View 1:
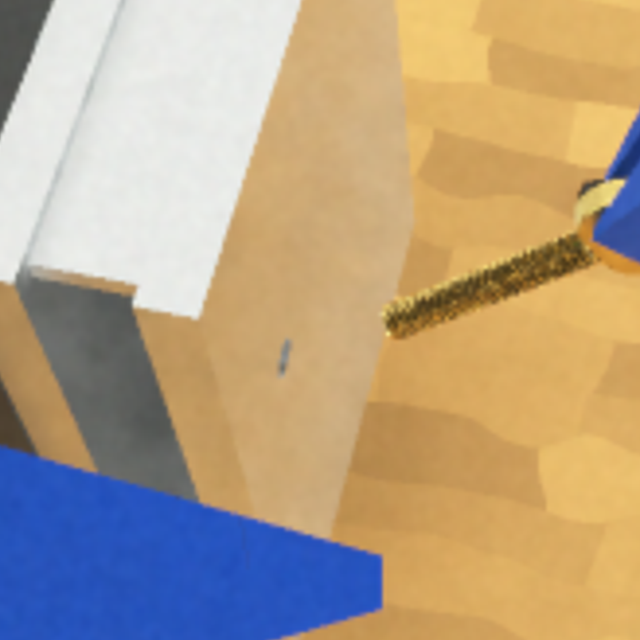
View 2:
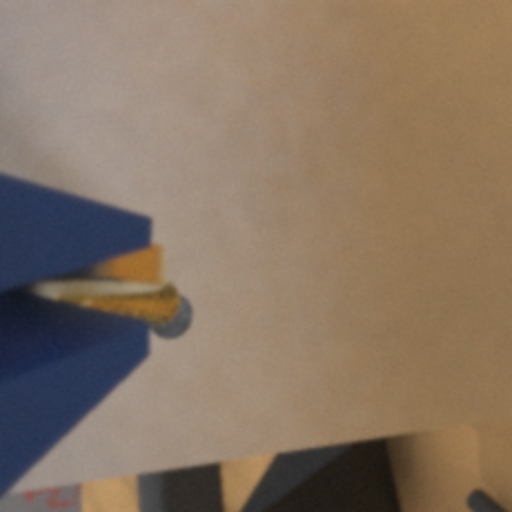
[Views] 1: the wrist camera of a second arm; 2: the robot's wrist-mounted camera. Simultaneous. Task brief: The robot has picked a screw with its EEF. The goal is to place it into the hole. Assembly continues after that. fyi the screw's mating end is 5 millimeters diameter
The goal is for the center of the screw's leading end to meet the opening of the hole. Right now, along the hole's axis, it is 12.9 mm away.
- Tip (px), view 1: (390, 322)
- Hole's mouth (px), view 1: (284, 358)
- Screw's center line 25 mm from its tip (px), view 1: (566, 255)
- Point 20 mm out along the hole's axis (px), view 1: (438, 387)
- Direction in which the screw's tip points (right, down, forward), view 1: [-0.87, 0.35, 0.34]
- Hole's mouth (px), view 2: (170, 316)
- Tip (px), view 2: (157, 301)
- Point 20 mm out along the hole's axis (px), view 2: (230, 363)
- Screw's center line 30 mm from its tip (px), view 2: (71, 274)
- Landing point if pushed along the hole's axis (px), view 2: (124, 276)
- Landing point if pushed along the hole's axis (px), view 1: (290, 304)
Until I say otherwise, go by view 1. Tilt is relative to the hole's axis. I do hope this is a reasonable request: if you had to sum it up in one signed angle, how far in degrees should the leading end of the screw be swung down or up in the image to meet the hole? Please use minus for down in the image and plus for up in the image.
+28°
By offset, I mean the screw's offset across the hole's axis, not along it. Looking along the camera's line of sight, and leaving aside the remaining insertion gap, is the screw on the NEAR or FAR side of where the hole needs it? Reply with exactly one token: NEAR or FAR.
NEAR
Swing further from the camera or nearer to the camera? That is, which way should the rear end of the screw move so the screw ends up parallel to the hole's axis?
Further
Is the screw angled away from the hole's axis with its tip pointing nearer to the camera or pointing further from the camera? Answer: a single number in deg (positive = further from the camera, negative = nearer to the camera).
20
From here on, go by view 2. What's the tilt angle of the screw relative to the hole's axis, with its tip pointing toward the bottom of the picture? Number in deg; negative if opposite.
17
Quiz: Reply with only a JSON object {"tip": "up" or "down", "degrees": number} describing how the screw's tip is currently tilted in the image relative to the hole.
{"tip": "down", "degrees": 17}
